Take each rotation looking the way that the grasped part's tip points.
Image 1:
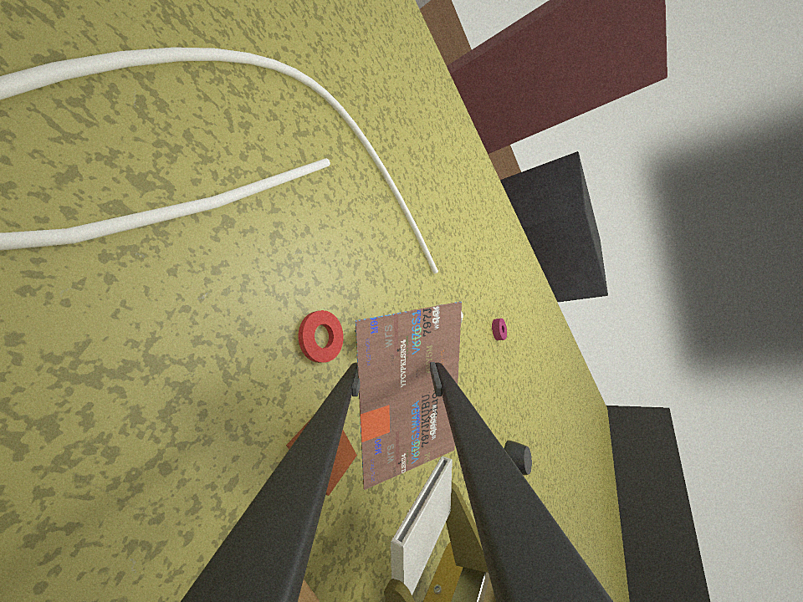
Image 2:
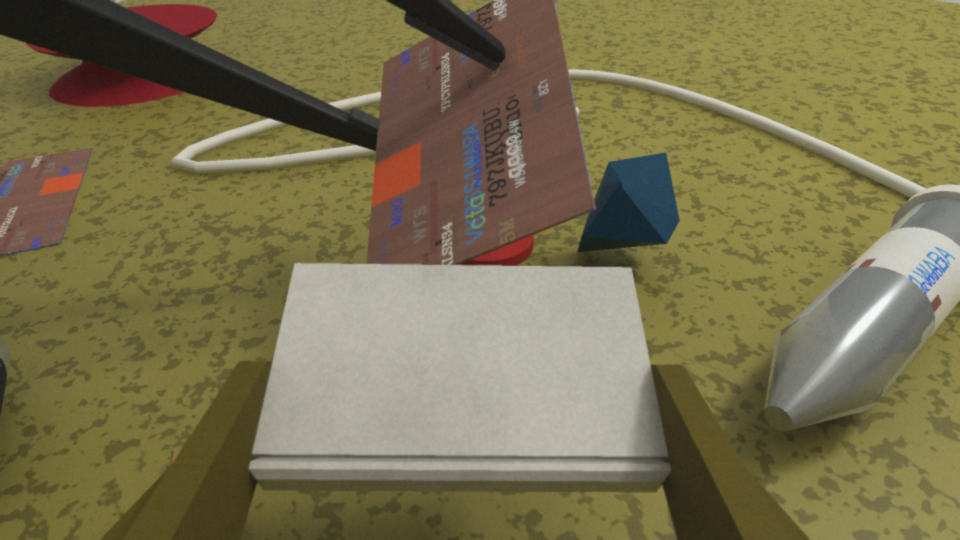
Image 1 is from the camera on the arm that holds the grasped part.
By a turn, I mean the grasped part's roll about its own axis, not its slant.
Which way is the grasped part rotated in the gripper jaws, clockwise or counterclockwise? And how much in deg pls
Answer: 28° counterclockwise
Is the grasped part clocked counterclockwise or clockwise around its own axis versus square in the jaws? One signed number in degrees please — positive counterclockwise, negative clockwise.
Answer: +28
